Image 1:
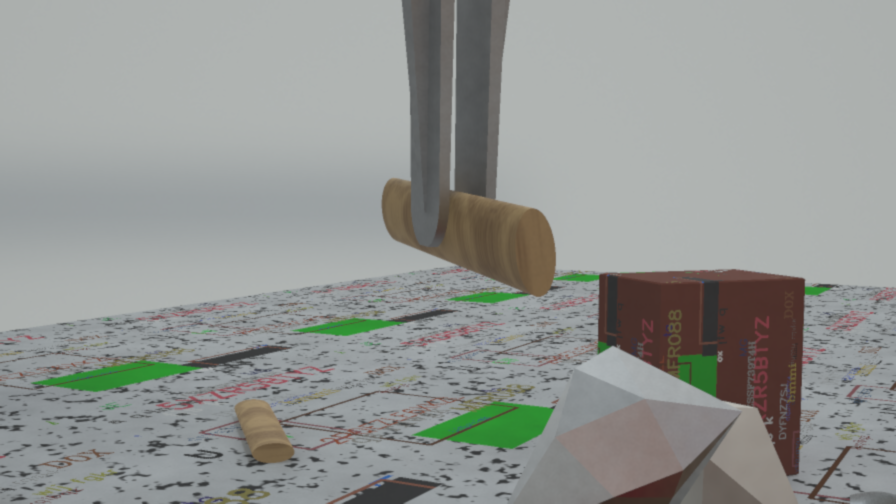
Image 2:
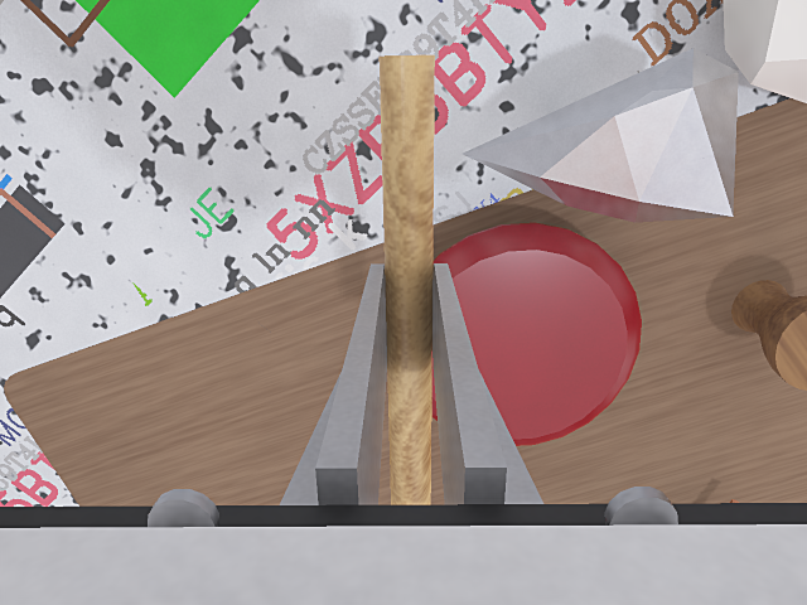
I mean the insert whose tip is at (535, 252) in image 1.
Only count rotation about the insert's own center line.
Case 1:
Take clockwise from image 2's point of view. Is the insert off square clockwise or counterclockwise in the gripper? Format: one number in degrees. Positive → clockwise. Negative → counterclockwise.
9
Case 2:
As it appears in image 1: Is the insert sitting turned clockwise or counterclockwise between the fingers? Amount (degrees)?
9° counterclockwise
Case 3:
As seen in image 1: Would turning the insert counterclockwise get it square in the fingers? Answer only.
no
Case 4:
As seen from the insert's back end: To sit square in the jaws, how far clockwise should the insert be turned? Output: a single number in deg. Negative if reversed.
-9
